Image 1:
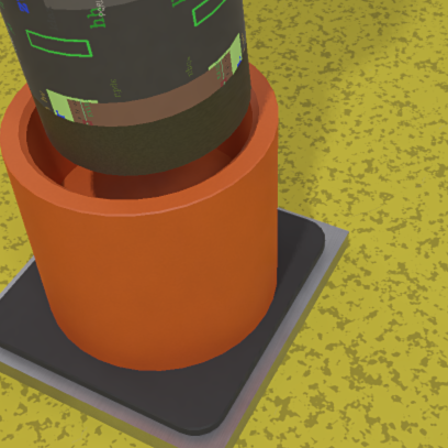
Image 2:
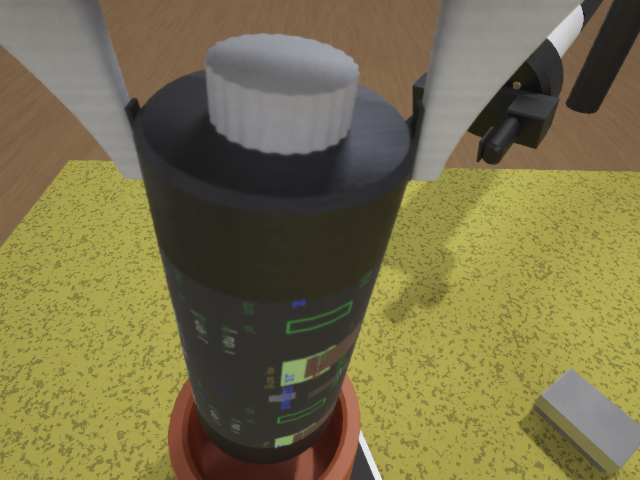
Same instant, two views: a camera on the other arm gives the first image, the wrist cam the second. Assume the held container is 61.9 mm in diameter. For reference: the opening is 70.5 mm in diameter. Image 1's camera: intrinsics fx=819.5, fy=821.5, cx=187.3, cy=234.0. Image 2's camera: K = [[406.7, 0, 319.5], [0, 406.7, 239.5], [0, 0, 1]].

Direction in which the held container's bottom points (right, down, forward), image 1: [0.14, 0.63, 0.76]
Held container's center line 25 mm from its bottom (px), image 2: (268, 363)
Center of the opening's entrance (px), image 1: (138, 114)
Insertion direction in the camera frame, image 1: [0.07, 0.68, 0.73]
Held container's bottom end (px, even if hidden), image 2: (267, 391)
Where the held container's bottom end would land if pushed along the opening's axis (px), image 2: (268, 399)
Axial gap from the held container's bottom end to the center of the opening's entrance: 8.5 mm

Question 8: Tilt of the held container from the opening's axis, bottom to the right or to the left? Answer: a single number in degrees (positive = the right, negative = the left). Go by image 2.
-5

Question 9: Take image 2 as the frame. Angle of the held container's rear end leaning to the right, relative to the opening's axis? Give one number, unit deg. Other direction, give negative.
5
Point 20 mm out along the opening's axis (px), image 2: (262, 394)
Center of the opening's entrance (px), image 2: (266, 414)
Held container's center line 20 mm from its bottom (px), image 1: (134, 49)

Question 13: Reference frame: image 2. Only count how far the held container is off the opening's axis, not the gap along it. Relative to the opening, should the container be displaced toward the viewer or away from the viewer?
Toward the viewer

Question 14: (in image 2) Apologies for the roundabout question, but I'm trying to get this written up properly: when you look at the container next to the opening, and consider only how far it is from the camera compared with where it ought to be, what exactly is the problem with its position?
It's too far from the camera
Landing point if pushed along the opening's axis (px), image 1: (150, 125)
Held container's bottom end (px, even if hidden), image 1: (147, 103)

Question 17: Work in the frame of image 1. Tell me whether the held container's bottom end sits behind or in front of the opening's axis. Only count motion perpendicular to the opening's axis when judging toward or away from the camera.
In front

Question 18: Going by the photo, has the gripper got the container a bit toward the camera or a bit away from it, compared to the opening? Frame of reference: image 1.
A bit toward the camera, 6.1 mm.

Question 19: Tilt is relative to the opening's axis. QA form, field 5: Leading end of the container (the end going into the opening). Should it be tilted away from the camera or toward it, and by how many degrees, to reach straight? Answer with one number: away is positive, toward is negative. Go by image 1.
-3°

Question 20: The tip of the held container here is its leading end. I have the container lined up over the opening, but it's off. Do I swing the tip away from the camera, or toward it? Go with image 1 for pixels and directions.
Toward the camera.
